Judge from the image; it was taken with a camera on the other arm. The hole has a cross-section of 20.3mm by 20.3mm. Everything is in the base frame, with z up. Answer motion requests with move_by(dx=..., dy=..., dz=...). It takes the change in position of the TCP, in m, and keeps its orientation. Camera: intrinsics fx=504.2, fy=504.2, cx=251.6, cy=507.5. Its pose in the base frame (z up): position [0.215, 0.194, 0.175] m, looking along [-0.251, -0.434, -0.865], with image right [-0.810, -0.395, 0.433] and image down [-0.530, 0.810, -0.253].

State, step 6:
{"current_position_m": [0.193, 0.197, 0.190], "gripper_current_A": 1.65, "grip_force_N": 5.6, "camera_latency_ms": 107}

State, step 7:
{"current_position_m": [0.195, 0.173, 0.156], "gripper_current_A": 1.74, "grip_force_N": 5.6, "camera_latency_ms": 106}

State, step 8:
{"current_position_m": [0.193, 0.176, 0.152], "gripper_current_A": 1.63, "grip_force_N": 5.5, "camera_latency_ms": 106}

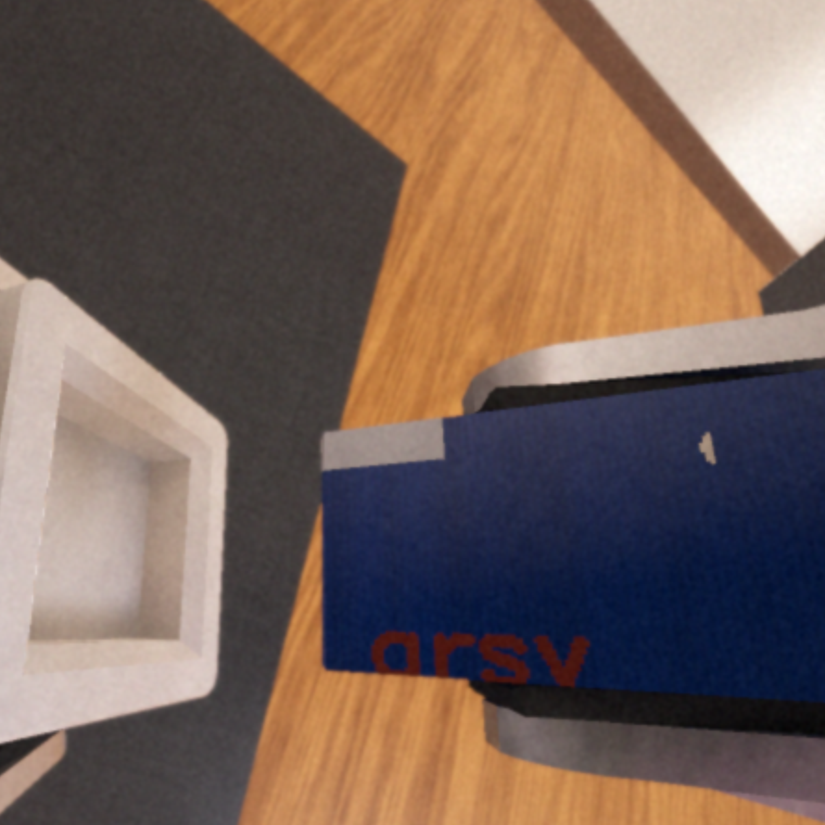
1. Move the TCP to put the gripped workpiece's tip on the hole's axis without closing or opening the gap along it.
move_by(dx=0.002, dy=-0.003, dz=0.001)
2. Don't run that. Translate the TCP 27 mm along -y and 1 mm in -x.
move_by(dx=-0.001, dy=-0.027, dz=0.000)
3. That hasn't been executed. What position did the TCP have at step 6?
[0.193, 0.197, 0.190]
